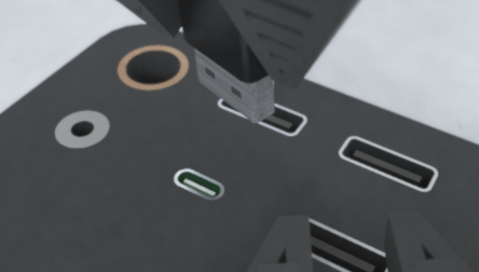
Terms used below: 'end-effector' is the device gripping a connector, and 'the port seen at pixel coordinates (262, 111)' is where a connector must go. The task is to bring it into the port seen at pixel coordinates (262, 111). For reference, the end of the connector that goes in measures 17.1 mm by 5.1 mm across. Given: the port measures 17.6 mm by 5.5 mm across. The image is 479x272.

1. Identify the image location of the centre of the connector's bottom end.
(235, 96)
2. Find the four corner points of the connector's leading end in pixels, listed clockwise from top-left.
(197, 81), (218, 69), (276, 112), (255, 125)
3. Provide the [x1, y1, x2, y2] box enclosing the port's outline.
[219, 89, 305, 135]
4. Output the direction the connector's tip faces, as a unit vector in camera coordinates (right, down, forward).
[0.01, 0.72, 0.69]
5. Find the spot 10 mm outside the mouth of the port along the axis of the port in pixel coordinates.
(262, 74)
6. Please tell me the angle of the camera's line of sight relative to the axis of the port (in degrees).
46.6°
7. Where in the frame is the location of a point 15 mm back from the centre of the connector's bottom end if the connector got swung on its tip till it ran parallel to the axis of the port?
(233, 29)
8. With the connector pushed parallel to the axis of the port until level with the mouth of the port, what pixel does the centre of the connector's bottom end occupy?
(237, 136)
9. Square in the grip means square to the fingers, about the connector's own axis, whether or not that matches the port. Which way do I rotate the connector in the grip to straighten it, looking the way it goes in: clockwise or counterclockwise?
counterclockwise
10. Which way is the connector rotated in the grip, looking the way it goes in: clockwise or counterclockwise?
clockwise
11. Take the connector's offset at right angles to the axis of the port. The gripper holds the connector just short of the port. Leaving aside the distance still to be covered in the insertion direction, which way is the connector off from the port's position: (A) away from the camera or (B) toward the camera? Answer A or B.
B
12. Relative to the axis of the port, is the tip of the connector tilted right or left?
right
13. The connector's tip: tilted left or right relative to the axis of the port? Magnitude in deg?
right, 2.2°
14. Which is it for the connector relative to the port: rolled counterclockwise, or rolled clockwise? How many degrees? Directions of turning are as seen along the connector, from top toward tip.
clockwise, 18.3°
